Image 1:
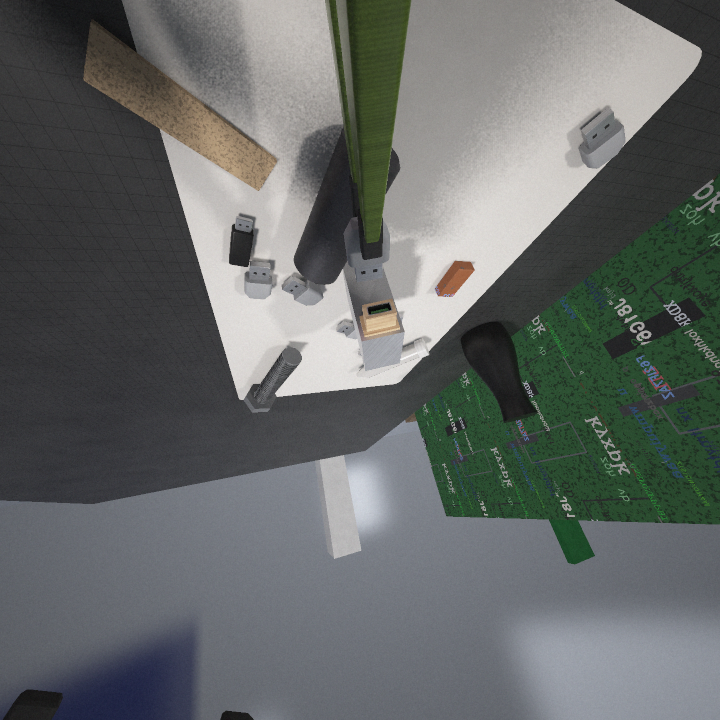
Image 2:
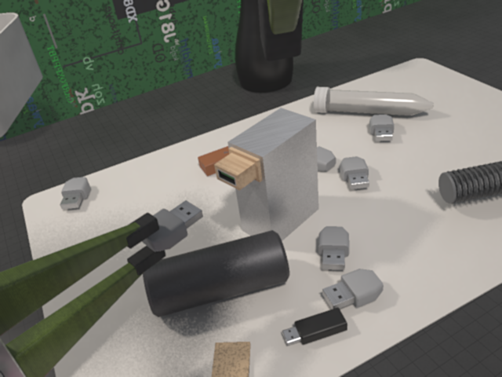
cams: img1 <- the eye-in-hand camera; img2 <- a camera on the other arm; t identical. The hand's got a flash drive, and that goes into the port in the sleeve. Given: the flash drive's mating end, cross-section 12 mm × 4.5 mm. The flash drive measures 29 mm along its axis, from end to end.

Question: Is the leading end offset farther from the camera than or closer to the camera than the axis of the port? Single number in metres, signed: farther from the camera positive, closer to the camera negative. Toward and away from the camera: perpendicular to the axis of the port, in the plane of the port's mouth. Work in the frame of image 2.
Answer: -0.0034
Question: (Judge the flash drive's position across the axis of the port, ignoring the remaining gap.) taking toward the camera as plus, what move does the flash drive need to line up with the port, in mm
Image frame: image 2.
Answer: -3.4 mm
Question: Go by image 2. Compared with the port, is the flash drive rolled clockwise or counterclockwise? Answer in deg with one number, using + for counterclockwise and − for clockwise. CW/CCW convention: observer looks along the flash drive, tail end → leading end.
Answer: -3
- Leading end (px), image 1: [368, 276]
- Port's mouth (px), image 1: [379, 308]
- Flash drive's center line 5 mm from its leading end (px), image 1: [368, 268]
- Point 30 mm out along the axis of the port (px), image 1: [379, 269]
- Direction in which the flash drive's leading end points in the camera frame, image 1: [0.07, 0.42, 0.91]
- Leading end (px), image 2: [194, 208]
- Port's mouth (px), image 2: [226, 177]
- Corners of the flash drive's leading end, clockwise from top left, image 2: [185, 199], [202, 209], [203, 216], [187, 206]
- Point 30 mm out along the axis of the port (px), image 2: [183, 207]
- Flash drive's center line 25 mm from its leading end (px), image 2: [154, 237]
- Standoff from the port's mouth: 0.0267 m
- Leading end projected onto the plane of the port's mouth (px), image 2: [233, 180]
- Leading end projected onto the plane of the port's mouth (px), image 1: [370, 310]
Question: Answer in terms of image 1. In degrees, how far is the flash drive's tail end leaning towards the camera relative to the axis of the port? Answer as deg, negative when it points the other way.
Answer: 0
